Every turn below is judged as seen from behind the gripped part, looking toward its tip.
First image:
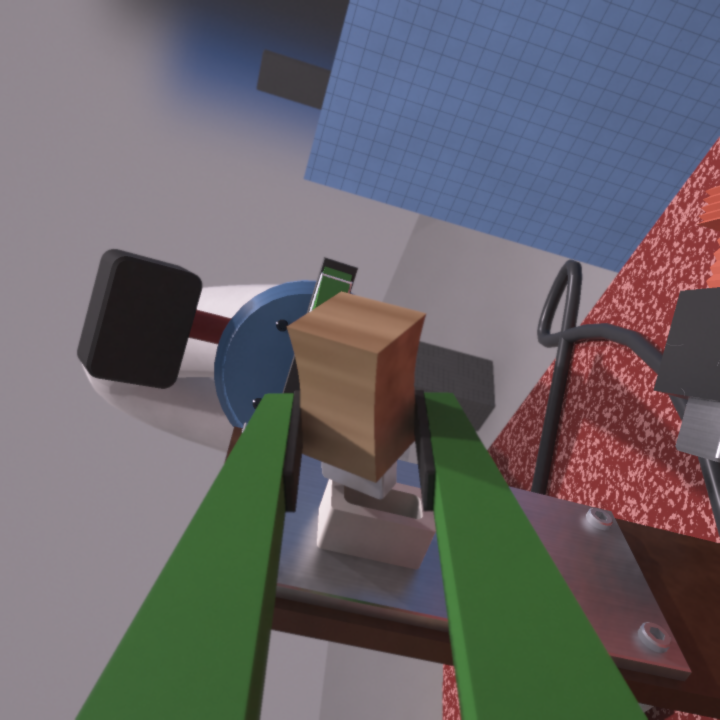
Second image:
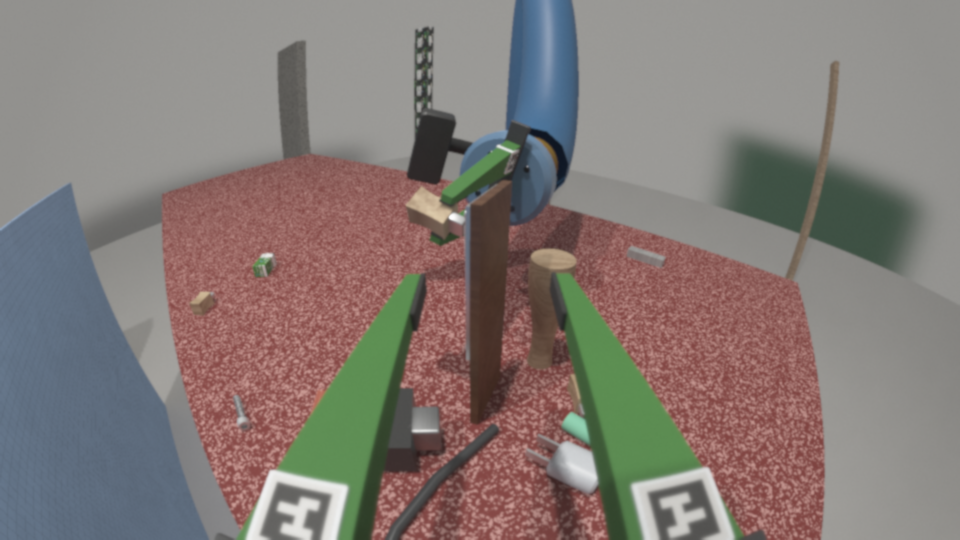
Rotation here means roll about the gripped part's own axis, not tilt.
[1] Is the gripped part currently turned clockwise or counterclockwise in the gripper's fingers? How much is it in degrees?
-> clockwise, 32.0°
